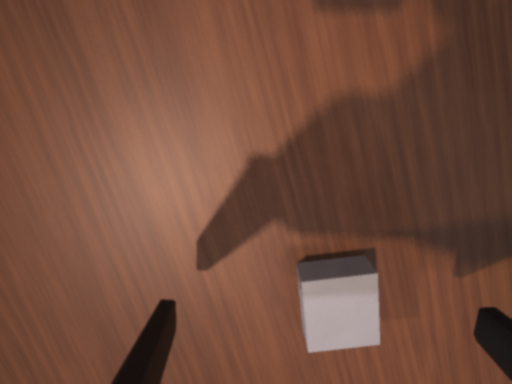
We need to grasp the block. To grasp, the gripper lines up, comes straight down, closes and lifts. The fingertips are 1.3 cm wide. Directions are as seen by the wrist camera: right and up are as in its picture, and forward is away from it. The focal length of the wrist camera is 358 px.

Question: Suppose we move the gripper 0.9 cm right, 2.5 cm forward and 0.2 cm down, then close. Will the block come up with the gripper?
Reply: Yes.
